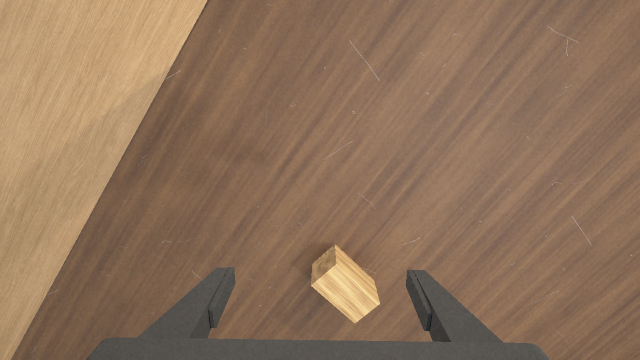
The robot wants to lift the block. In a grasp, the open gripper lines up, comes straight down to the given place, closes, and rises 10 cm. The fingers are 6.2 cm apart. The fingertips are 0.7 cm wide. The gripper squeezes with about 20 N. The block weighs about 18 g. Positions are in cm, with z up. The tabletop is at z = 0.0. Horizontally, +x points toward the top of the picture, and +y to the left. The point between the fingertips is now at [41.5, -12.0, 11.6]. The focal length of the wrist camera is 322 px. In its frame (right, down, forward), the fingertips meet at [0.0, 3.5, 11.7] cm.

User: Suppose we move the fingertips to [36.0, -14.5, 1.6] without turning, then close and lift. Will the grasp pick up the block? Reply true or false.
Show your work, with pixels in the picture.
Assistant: Open fingertips: [312, 261] and [399, 262]
Their height above the table: 1.6 cm
Way in: clear.
The fingers overlap it by 1.2 cm from their tips.
They meet a corner or a slope.
That's too steep for friction to hold.
Answer: false

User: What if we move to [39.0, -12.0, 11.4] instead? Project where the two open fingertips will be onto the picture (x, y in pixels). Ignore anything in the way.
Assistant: [241, 328] and [400, 330]

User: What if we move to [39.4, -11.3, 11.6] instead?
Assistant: [219, 321] and [381, 323]

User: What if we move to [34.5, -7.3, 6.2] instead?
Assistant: [186, 326] and [292, 327]

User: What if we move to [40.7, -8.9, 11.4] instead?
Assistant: [154, 289] and [319, 291]
